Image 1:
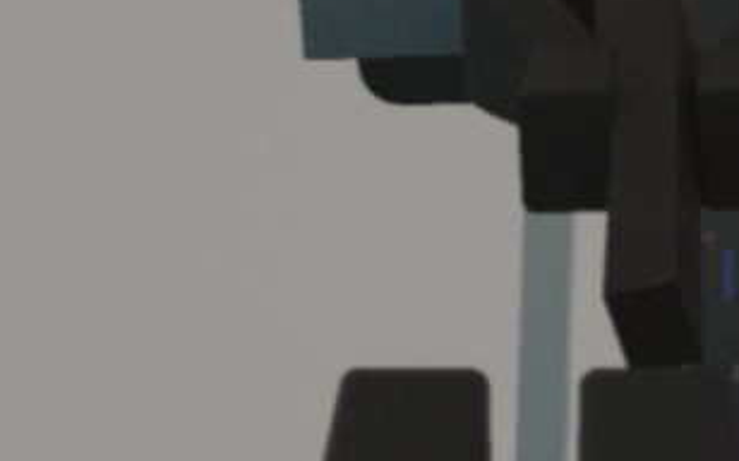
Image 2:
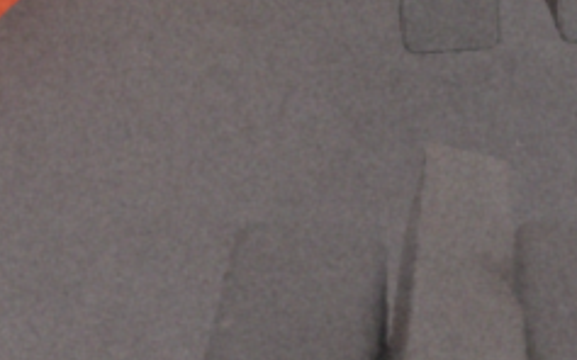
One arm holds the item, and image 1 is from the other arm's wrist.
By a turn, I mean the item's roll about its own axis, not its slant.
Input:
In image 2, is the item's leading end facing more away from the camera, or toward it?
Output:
Away
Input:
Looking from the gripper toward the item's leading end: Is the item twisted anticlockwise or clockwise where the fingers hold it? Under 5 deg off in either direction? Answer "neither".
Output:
Clockwise
